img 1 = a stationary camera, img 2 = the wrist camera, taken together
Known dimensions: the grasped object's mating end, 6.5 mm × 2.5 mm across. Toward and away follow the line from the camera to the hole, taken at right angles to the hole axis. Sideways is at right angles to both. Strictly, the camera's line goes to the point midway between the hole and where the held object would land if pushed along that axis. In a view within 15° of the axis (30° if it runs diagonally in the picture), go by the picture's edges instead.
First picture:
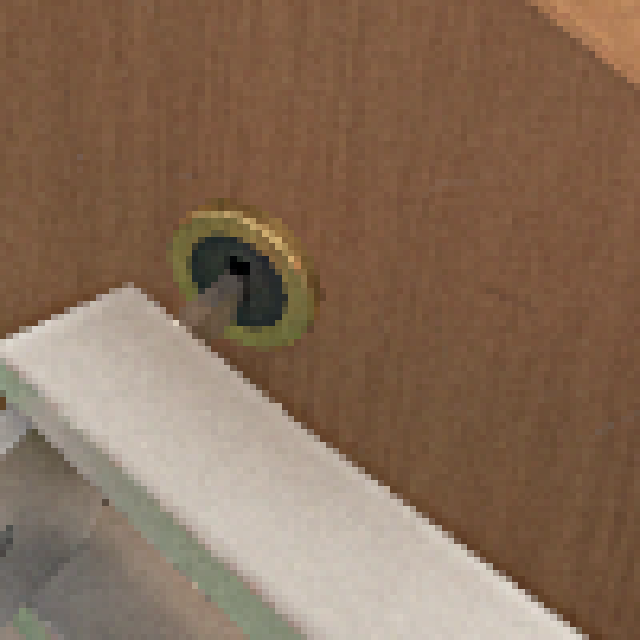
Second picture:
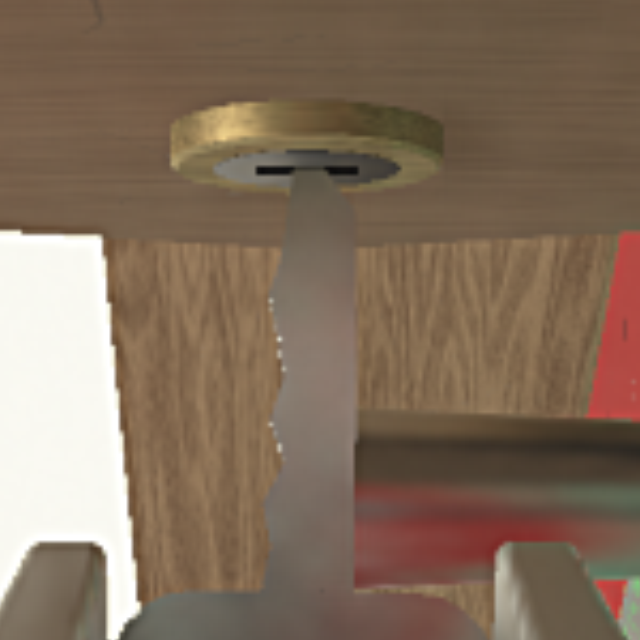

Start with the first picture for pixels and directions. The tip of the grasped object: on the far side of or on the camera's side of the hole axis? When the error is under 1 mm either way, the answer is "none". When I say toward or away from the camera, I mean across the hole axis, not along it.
none

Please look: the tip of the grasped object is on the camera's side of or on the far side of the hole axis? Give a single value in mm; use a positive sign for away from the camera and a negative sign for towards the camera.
0.1

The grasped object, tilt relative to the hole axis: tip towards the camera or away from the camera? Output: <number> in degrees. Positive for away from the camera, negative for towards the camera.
1

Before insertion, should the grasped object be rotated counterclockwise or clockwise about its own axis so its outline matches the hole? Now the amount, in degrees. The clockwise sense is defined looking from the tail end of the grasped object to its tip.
0°

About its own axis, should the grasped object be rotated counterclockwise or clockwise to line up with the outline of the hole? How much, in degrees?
0°
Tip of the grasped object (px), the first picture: [236, 283]
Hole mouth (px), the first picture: [237, 282]
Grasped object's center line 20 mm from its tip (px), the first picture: [140, 381]
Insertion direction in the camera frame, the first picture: [0.59, -0.50, 0.63]
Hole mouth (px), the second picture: [306, 169]
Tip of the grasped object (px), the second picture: [308, 171]
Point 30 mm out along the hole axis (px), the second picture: [307, 619]
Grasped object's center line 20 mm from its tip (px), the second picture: [305, 469]
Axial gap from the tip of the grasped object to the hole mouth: 0.2 mm
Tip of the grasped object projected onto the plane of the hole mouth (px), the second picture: [308, 169]
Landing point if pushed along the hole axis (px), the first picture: [237, 282]
